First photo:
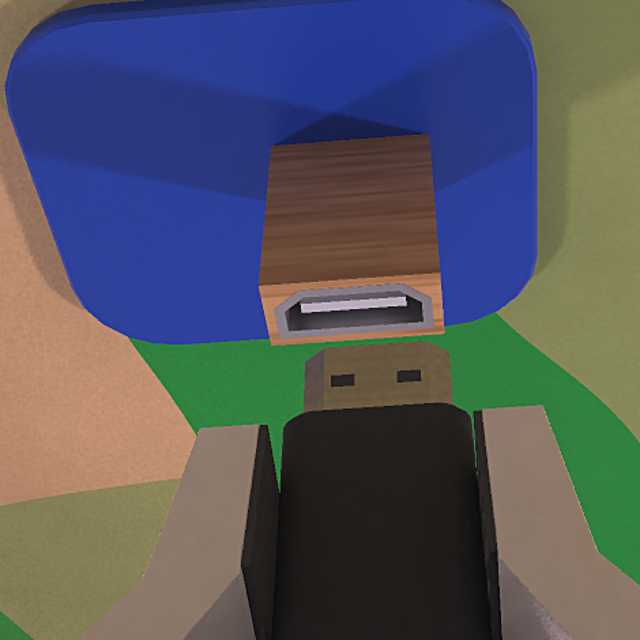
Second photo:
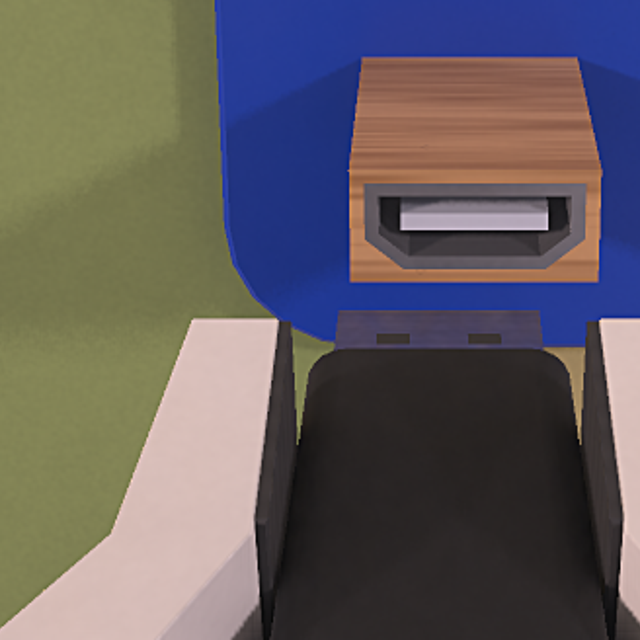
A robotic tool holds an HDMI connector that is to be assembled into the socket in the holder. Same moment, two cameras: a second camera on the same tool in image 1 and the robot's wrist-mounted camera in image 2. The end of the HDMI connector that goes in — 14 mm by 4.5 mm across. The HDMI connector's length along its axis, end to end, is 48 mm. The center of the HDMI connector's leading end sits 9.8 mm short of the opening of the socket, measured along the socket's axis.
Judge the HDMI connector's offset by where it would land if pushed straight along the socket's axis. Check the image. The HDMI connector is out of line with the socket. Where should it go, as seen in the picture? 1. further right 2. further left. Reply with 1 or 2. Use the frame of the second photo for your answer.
1

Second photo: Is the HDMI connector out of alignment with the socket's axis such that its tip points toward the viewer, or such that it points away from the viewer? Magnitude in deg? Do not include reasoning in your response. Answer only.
1° away

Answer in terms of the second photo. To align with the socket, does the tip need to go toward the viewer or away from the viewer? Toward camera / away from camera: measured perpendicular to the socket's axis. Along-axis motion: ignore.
toward

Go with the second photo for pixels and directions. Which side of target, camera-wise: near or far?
Far.

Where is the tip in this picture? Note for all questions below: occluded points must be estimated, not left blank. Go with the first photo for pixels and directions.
[377, 357]

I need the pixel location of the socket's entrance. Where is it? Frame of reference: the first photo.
[353, 310]

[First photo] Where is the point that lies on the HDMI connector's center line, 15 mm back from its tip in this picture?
[380, 492]

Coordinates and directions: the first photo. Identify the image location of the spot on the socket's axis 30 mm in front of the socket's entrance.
[352, 568]

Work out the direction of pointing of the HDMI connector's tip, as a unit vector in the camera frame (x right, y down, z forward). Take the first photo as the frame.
[-0.02, -0.65, 0.76]

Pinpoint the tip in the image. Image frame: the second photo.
[438, 337]

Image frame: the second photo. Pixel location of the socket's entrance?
[474, 226]

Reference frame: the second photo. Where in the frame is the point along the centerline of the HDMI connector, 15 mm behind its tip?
[438, 459]

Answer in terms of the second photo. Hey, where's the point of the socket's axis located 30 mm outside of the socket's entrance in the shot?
[485, 463]

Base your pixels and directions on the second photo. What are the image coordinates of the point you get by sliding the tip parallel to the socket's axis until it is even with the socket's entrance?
[438, 269]

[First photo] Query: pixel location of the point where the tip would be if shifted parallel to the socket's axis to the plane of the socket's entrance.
[376, 284]

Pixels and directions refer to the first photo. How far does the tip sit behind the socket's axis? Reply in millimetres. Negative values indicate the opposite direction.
-4

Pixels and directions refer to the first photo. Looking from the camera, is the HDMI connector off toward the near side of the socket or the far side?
Near side
